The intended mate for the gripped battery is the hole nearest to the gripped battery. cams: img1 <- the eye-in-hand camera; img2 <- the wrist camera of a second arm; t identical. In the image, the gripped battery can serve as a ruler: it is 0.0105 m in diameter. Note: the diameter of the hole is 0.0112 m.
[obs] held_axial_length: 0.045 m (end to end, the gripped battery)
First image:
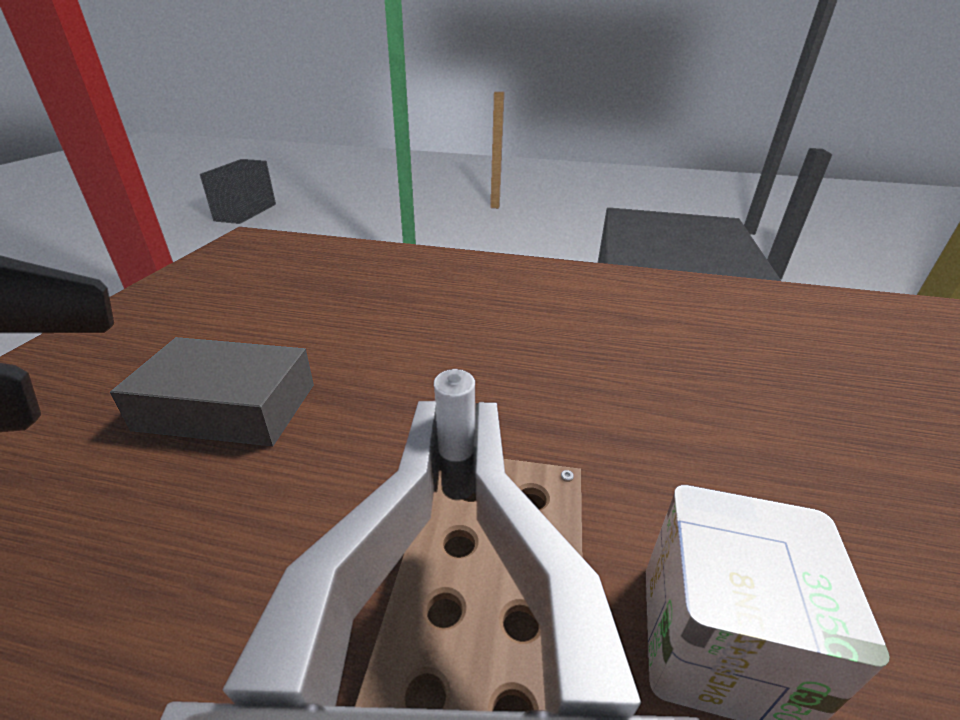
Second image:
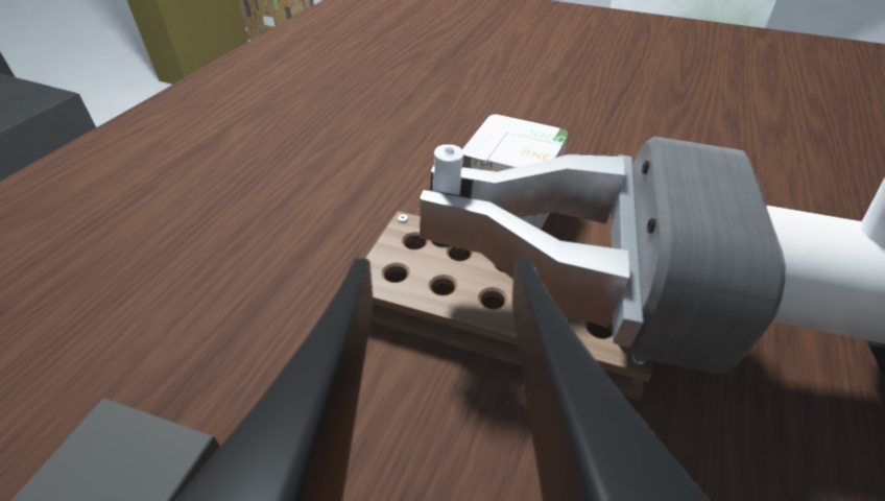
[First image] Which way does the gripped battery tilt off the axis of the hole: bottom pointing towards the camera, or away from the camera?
Away
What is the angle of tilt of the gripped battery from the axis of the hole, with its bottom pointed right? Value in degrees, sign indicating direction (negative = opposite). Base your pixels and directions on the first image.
1
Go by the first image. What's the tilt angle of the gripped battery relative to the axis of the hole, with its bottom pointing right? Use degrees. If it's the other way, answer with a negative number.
1
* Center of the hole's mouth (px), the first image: (459, 541)
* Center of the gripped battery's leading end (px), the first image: (458, 487)
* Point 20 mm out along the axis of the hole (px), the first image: (458, 503)
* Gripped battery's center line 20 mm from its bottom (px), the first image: (456, 444)
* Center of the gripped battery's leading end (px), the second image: (442, 240)
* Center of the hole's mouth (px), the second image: (443, 285)
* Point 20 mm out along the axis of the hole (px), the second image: (442, 253)
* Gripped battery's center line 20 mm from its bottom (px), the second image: (445, 203)
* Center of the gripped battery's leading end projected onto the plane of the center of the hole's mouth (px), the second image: (443, 285)
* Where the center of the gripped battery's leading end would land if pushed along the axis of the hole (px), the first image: (458, 541)
